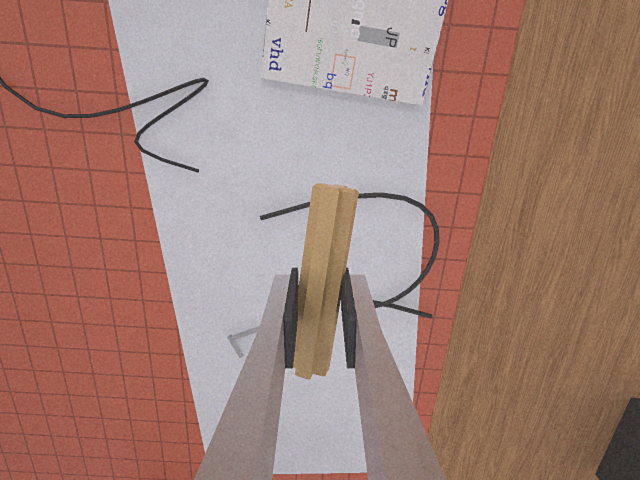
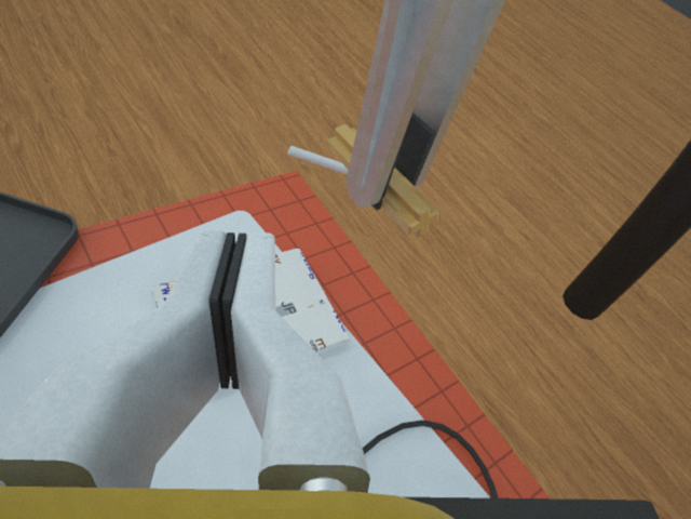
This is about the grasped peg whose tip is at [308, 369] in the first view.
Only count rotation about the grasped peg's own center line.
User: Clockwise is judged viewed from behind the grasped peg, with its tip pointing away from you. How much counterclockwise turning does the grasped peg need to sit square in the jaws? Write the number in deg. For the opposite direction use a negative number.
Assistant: 16.5
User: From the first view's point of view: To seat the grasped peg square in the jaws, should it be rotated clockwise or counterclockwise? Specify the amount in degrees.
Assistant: 16.5° counterclockwise
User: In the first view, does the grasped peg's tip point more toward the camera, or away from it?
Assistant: Away
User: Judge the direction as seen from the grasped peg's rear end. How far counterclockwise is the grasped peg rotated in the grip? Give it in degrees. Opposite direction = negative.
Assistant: -16.5
